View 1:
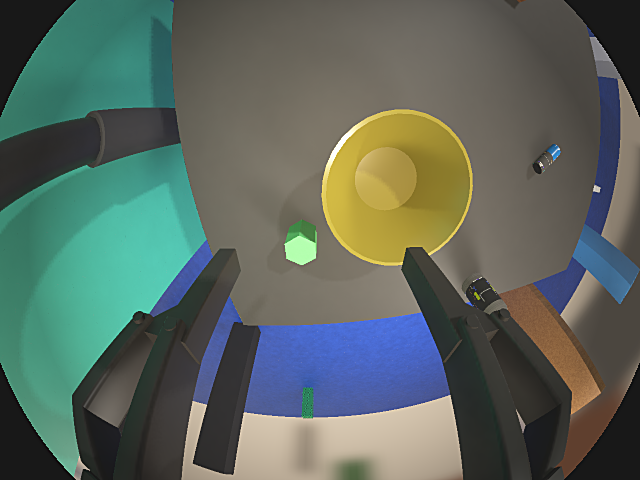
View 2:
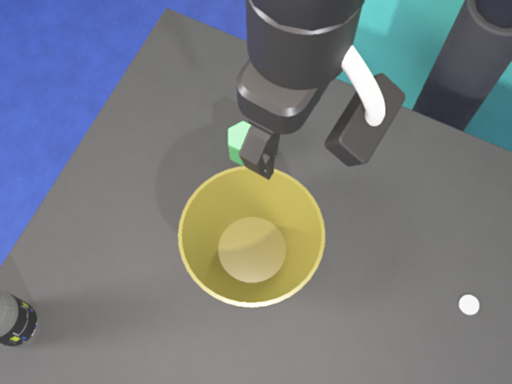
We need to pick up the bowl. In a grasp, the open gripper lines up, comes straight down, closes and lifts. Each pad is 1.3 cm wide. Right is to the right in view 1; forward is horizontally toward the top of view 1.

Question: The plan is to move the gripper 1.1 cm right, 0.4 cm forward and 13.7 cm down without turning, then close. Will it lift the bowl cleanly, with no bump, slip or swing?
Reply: No

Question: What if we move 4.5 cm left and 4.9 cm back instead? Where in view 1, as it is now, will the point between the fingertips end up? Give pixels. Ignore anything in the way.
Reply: (246, 326)

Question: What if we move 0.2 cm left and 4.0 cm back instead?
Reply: (317, 319)

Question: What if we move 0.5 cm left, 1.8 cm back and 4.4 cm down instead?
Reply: (312, 245)

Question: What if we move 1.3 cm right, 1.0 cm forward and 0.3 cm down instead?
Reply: (351, 236)
